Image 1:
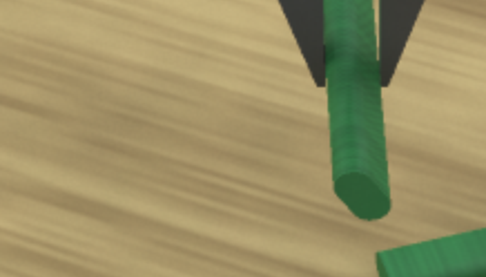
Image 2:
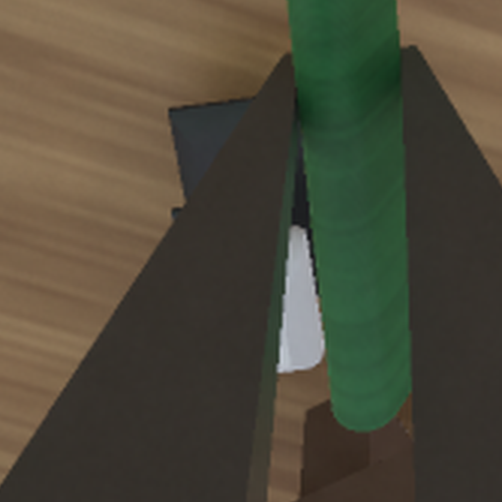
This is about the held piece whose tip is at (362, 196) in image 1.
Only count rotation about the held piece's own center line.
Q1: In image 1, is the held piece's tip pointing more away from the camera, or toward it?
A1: toward
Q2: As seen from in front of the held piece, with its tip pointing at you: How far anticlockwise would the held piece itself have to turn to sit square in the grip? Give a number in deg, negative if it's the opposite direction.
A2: -32
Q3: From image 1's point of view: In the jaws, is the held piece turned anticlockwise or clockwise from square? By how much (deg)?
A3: anticlockwise, 32 deg
